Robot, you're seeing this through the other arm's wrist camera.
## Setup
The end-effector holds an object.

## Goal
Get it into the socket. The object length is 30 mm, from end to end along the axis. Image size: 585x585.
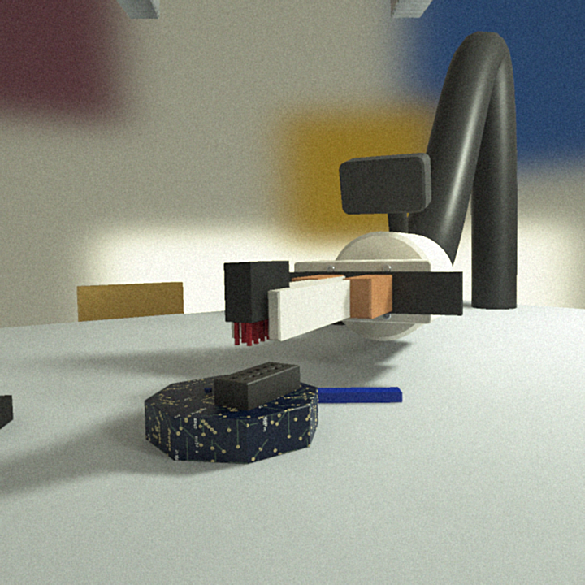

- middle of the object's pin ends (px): (260, 340)
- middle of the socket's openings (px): (259, 371)
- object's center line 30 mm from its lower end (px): (258, 261)
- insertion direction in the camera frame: [0.02, 1.00, 0.07]
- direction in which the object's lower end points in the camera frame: [0.02, 1.00, 0.07]
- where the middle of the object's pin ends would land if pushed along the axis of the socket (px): (260, 372)
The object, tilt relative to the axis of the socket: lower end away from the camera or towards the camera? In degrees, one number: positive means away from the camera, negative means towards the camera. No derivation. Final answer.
0
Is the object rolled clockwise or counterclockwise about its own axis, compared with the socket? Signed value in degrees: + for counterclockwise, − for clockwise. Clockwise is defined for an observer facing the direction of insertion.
7
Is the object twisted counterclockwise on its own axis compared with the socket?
yes
